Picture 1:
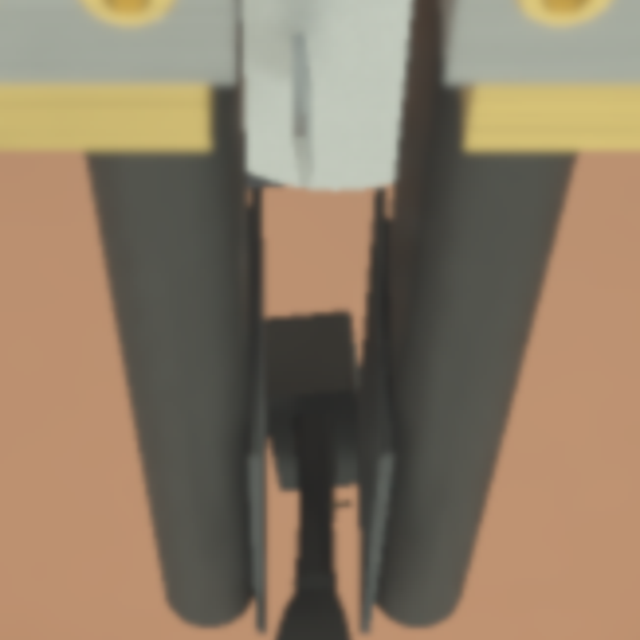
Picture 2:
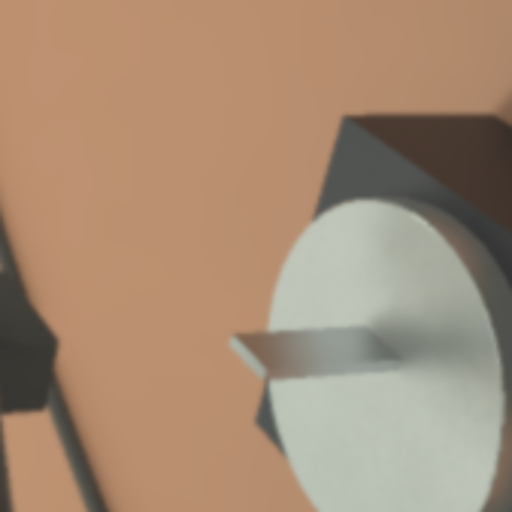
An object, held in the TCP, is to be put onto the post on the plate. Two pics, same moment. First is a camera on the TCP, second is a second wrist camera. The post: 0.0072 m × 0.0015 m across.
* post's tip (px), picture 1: (302, 161)
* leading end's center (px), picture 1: (314, 361)
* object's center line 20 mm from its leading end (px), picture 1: (316, 512)
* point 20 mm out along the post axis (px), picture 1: (303, 291)
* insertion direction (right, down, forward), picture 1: [0.00, -0.78, 0.62]
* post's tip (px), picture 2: (247, 357)
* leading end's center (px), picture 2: (26, 339)
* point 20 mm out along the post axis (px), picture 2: (83, 368)
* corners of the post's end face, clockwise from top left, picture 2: (232, 333), (266, 369), (263, 381), (229, 345)
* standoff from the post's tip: 23.7 mm
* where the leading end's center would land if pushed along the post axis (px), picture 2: (216, 327)
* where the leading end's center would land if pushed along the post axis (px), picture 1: (312, 206)
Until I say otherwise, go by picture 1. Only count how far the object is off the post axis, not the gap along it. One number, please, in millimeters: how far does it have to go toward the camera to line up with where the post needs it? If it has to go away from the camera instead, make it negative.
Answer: +6.6 mm
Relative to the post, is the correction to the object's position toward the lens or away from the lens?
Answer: Toward the lens
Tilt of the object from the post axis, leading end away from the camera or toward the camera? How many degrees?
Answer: 0°
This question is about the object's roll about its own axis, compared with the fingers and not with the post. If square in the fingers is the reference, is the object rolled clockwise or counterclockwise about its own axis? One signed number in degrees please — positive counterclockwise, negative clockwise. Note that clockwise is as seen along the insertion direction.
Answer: 7
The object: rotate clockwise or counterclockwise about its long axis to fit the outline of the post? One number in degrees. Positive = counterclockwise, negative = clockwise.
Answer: 0
